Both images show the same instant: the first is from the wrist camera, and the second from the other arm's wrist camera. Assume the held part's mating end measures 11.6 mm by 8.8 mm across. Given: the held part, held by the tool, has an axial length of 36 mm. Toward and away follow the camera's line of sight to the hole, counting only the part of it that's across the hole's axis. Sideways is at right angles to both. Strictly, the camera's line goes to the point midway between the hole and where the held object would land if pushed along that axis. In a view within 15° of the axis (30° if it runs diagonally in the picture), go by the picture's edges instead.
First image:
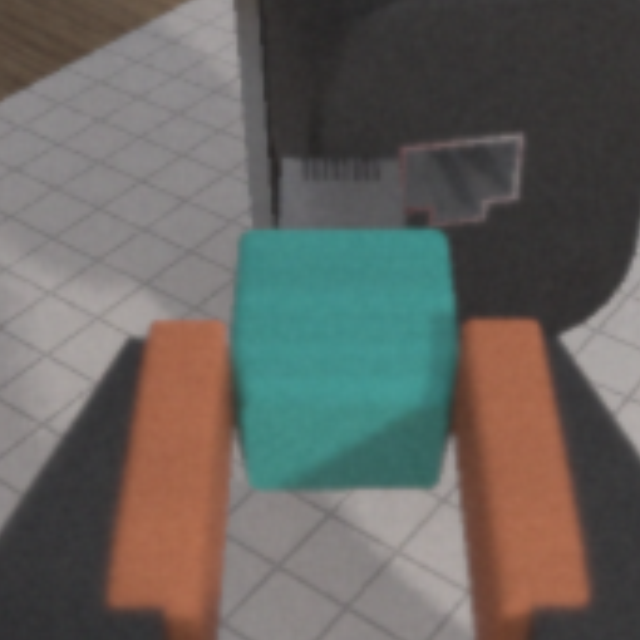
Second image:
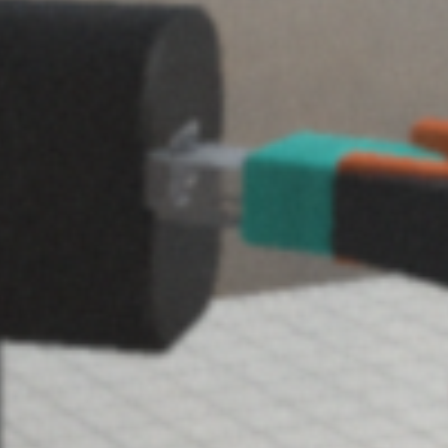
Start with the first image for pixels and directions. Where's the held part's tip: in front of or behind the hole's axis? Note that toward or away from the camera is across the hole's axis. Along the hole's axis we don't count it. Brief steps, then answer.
The first image: tip at (340, 185), hole at (460, 174)
The second image: tip at (164, 173), hole at (182, 159)
Let g be the gap along the axis, d the offset away from the first image's camera, and s the offset to the right in the first image
s ≈ -11.8 mm
In the first image it looks -4.4 mm out along the axis: 0.59 g + 0.81 d + 0.07 s = -4.4
In the second image it looks -2.3 mm out along the axis: 0.96 g + 0.14 d + 0.22 s = -2.3
Solving: g = 1.1 mm, d = -5.2 mm
So: in front
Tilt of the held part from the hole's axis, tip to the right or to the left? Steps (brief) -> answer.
Tip at (340, 185)
30 mm back along its center line: (343, 392)
If it were straight, that would be at (407, 382)
The difference has a component of 61.8 px to the left
At about 12.0 px/mm, that's 61.8 / 12.0 = 5.1 mm
Its back end leans asin(5.1 / 30) = 10° that way, so its tip points to the right
So: right
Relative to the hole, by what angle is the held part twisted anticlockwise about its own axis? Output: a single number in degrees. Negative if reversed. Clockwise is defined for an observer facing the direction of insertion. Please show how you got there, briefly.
Across its tip, its midline runs from (283, 185) to (397, 185)
Matched to the hole, that would run from (283, 186) to (397, 185)
So it's rolled about 1° clockwise
So: -1
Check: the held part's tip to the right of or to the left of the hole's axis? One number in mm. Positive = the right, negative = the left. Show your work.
Tip at (340, 185), hole at (460, 174)
Gap along the axis ≈ 1.2 mm
Pushed straight in, it lands at (338, 179)
Its miss has a component of 114.8 px to the left
Scale that way ≈ 9.77 px/mm
Offset = 114.8 / 9.77 = 11.8 mm
So: -11.8
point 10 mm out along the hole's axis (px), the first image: (486, 228)
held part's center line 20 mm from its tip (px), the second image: (305, 191)
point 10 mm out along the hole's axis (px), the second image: (254, 164)
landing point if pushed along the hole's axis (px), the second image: (155, 172)
